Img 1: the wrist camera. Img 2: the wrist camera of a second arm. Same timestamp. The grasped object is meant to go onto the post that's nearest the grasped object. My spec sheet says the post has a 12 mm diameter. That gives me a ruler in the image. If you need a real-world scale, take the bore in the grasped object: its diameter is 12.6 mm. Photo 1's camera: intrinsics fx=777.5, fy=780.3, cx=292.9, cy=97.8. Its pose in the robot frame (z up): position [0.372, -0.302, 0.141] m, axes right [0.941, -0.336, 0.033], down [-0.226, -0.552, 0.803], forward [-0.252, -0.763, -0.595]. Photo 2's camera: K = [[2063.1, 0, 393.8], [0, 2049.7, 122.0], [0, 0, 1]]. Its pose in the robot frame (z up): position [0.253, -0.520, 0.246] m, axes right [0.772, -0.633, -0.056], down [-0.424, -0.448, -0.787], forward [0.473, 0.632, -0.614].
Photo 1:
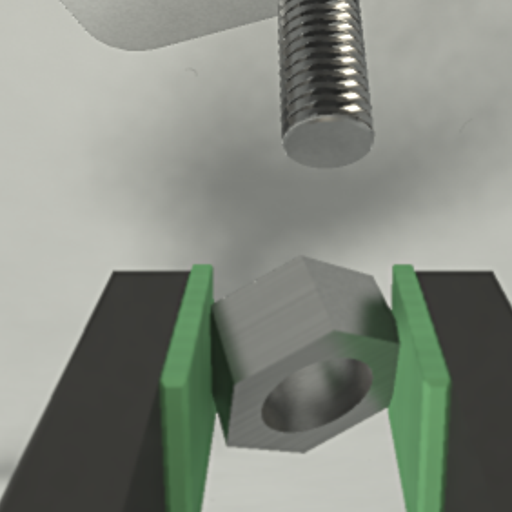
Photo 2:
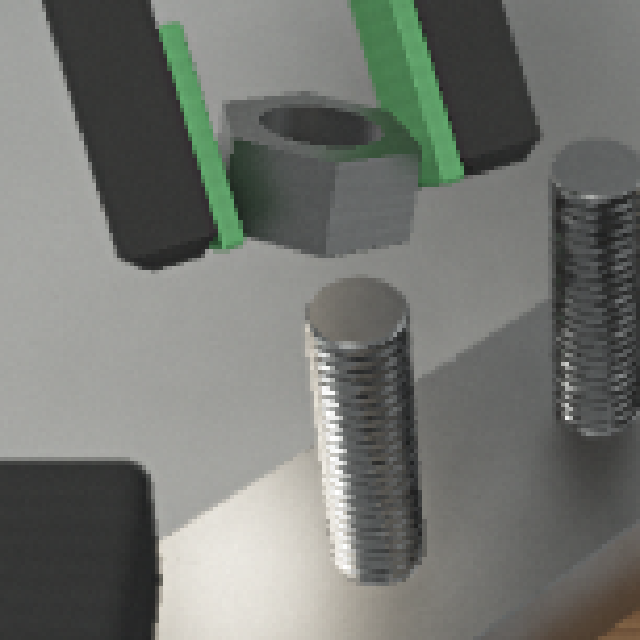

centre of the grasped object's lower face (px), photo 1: (288, 319)
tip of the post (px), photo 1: (328, 145)
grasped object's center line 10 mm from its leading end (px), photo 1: (317, 394)
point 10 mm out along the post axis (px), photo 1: (333, 217)
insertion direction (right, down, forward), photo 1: [-0.03, -0.80, 0.60]
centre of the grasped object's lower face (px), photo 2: (309, 218)
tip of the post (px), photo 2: (356, 309)
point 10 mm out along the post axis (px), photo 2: (350, 242)
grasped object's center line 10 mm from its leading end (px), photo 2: (320, 127)
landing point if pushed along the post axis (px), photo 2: (323, 356)
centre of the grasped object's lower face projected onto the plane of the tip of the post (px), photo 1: (283, 170)
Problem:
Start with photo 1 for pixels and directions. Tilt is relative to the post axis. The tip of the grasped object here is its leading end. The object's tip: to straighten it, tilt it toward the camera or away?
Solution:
Toward, by 15°.
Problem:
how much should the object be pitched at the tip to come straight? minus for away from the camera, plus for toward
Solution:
+15°
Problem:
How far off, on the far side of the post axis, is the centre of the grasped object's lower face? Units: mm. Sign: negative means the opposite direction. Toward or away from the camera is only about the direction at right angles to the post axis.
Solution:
5.5
